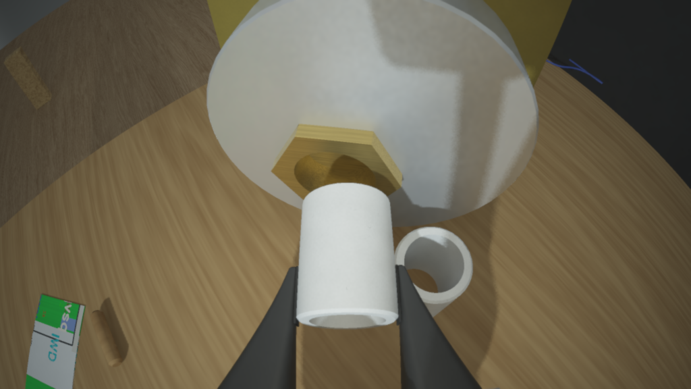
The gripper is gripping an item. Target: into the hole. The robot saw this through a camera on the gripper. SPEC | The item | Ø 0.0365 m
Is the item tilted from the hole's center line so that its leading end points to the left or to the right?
left
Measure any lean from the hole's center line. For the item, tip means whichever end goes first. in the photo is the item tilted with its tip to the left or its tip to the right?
left
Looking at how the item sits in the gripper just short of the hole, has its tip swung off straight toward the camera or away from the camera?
Its tip has swung 2° away from the camera.
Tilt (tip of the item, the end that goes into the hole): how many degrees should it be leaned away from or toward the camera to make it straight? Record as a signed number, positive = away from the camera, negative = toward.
-2°
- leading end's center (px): (346, 207)
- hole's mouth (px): (334, 178)
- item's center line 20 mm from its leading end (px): (346, 252)
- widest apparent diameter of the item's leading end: 87 px
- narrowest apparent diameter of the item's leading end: 44 px
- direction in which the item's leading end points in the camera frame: [-0.01, -0.84, 0.54]
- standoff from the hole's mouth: 14 mm
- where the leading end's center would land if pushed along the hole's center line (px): (350, 180)
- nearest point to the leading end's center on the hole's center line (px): (329, 205)
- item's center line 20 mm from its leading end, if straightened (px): (338, 251)
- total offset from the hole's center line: 7 mm
